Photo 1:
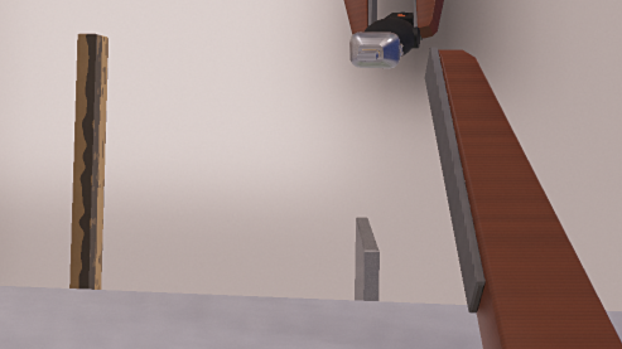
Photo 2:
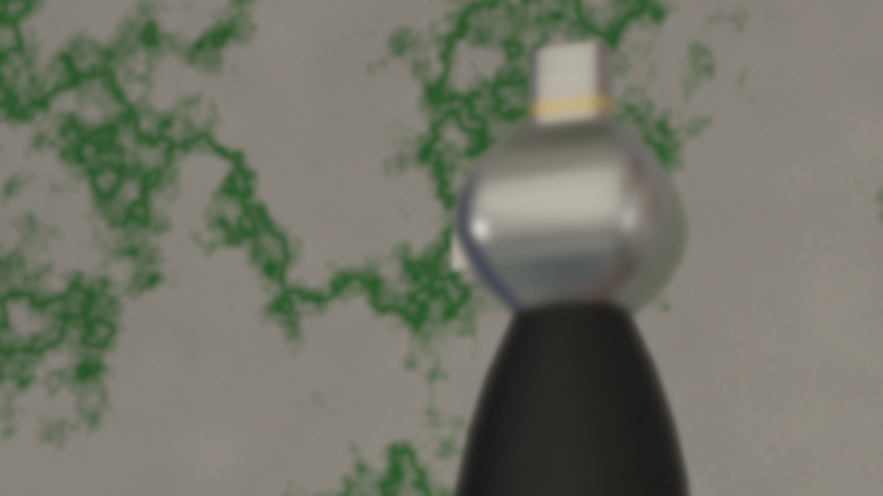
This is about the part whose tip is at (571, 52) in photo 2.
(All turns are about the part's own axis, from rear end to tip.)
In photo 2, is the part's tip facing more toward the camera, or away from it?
Away

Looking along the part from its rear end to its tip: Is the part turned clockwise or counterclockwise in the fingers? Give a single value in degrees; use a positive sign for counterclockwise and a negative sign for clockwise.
15

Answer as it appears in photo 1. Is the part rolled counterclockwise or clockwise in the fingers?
Clockwise

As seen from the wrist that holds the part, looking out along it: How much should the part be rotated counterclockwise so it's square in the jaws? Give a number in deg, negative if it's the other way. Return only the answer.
-15

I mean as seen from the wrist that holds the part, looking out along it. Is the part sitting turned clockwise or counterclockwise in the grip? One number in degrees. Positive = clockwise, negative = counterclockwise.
-15
